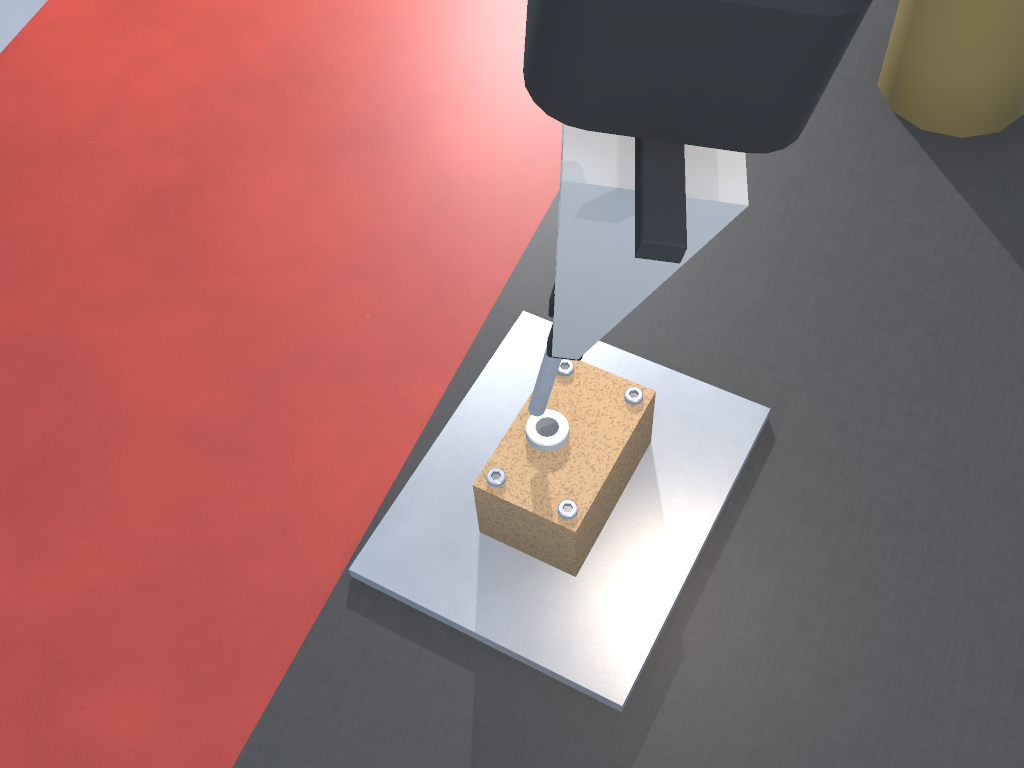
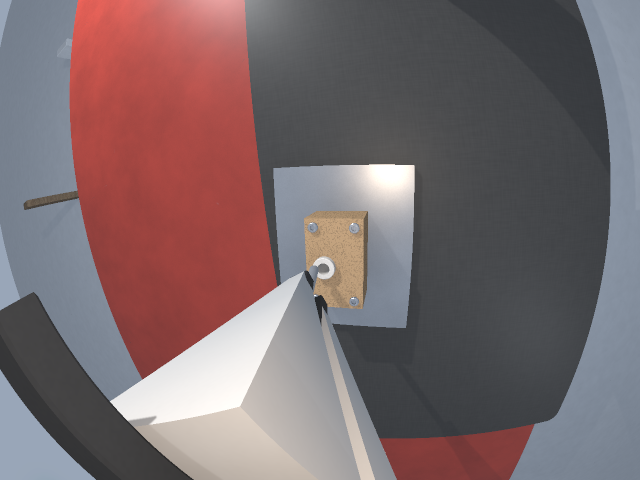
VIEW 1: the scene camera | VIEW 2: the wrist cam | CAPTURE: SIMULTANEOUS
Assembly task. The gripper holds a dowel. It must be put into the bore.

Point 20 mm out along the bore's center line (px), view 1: (545, 391)
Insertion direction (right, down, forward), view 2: [0.24, -0.24, 0.94]
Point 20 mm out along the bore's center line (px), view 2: (315, 281)
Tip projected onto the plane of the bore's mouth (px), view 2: (316, 266)
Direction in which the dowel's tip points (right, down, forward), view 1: [-0.15, 0.54, 0.83]

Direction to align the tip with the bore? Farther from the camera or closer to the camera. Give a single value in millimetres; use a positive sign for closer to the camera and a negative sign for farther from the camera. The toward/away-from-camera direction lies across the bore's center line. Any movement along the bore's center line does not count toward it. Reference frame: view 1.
3.4

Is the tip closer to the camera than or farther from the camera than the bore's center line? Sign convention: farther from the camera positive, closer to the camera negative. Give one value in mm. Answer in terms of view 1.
3.4

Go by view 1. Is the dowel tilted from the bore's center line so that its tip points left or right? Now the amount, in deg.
Left, 11 degrees
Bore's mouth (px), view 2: (323, 269)

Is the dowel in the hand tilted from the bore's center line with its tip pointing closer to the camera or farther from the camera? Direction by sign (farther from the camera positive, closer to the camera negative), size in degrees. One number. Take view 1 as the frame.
2

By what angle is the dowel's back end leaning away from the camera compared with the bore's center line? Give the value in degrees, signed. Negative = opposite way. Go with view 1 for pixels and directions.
-2
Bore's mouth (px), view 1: (547, 426)

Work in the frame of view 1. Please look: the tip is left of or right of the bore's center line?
Left
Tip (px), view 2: (314, 269)
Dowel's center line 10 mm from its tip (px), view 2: (312, 274)
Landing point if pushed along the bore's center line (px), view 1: (537, 418)
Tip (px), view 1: (536, 409)
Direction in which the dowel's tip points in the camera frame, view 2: [0.06, -0.18, 0.98]
